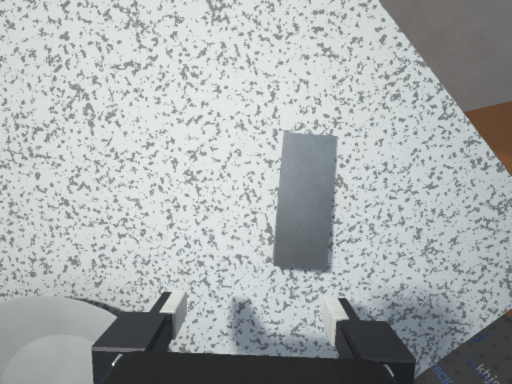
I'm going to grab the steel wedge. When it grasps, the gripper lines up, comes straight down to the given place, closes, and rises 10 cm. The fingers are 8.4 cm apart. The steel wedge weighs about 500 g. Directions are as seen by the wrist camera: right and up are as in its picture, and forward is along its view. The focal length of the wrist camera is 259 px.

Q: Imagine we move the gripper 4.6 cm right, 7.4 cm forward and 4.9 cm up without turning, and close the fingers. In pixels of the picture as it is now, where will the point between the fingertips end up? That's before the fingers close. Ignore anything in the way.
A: (305, 215)

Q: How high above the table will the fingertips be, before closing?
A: 0.4 cm

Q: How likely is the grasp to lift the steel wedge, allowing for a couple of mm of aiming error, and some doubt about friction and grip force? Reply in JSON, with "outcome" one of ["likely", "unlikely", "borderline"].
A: {"outcome": "likely"}

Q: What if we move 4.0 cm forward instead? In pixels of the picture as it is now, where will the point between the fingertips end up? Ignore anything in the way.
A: (254, 283)
